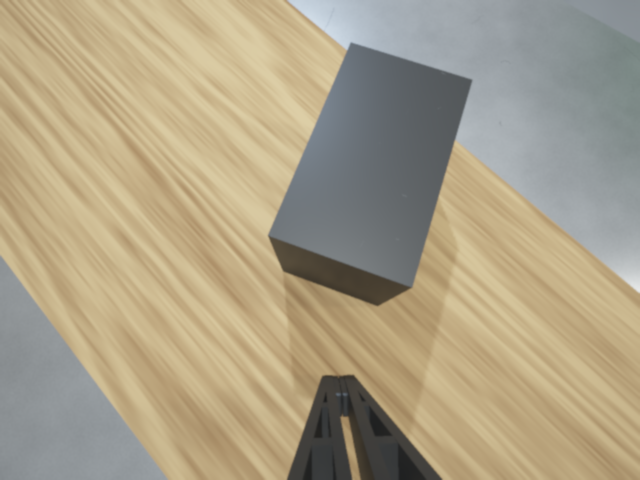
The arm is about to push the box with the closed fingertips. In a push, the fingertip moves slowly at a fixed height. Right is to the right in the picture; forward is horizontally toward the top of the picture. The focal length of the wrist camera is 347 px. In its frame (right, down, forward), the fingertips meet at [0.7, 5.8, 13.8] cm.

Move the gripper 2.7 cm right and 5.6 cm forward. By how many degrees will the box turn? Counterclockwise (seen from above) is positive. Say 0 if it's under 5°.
23

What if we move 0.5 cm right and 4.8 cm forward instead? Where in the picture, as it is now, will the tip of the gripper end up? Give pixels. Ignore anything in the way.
[348, 266]

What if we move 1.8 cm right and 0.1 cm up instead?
[383, 385]

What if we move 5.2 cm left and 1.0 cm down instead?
[213, 382]

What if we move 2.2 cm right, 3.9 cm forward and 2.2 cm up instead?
[399, 279]
